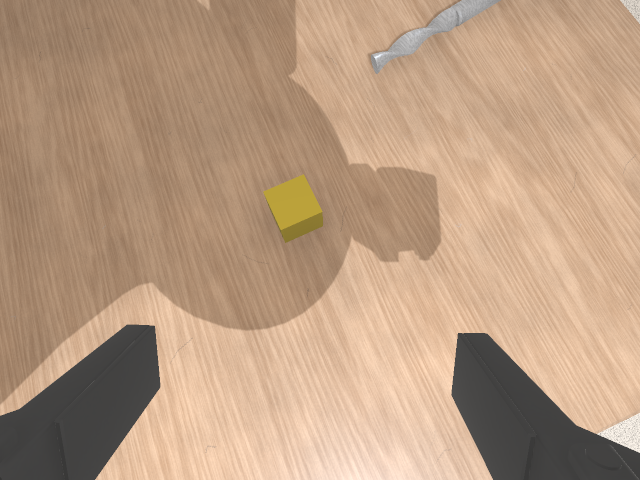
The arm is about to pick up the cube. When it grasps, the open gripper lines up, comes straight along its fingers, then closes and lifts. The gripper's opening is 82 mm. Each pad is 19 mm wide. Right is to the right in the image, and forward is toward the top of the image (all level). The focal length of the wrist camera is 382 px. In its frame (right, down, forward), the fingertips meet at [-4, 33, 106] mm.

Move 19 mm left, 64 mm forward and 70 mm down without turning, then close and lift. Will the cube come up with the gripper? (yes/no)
yes
